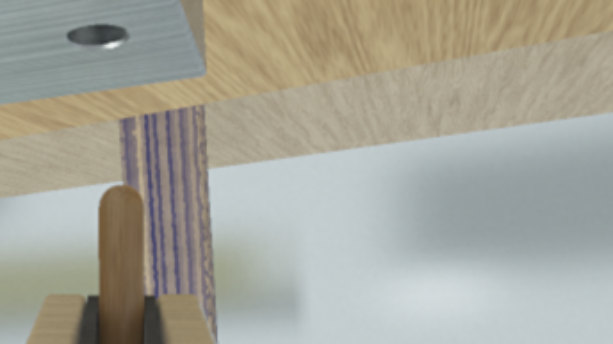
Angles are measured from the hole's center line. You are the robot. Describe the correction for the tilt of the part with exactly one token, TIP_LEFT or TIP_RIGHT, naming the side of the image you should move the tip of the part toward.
TIP_LEFT
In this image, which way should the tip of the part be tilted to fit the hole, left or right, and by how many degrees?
Left, 4 degrees
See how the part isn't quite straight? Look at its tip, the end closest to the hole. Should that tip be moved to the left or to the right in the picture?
Left
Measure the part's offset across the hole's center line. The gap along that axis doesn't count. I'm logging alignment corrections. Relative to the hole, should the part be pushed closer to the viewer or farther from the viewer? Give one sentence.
It should be pushed closer to the viewer.
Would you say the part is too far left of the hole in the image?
No
